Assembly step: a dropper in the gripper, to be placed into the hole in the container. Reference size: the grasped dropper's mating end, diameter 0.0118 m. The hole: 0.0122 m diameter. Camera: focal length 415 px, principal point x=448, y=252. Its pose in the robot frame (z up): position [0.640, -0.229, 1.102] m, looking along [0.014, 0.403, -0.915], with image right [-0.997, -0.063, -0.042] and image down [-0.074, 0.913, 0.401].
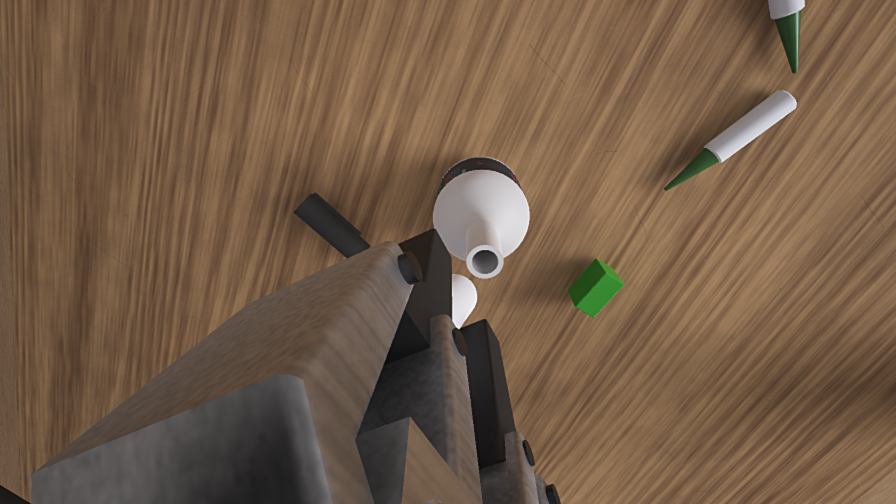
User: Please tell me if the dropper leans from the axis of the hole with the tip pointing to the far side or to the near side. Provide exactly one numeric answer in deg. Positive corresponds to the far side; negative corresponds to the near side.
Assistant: 21

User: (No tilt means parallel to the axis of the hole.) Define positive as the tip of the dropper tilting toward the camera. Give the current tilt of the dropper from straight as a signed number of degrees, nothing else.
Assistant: -21

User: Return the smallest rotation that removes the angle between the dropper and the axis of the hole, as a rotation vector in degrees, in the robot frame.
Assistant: [-19, -10, 0]

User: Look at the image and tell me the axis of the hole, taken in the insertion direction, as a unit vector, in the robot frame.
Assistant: [0.00, 0.00, -1.00]

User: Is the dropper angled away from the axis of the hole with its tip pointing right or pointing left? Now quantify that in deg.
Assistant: 7° right

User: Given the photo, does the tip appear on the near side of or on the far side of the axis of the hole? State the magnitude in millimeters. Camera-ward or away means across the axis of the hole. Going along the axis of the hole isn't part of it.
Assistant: 1 mm to the near side

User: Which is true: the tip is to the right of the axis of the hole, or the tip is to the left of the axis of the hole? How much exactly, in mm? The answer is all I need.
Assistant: 7 mm left

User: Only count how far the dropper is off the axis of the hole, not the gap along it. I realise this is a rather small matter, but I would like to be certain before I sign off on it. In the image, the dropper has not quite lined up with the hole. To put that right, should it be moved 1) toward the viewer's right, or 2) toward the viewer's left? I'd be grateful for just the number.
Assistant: 1

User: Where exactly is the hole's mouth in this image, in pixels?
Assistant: x=485, y=262

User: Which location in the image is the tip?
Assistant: x=469, y=282

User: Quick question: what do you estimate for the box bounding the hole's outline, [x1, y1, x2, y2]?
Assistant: [471, 249, 498, 273]

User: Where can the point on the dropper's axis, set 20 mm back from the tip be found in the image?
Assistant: x=461, y=289

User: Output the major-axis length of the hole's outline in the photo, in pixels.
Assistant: 27

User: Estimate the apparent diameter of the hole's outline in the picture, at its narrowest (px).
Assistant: 24

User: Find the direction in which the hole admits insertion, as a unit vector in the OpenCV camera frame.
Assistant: [0.04, -0.40, 0.92]

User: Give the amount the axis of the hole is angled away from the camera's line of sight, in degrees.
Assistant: 25

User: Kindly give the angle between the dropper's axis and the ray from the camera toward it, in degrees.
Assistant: 11

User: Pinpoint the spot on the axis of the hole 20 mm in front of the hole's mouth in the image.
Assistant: x=486, y=282

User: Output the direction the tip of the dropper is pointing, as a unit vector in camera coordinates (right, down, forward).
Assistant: [0.19, -0.06, 0.98]

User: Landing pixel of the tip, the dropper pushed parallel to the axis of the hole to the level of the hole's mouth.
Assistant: x=469, y=260

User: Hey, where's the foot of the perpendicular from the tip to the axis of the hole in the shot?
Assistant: x=487, y=284
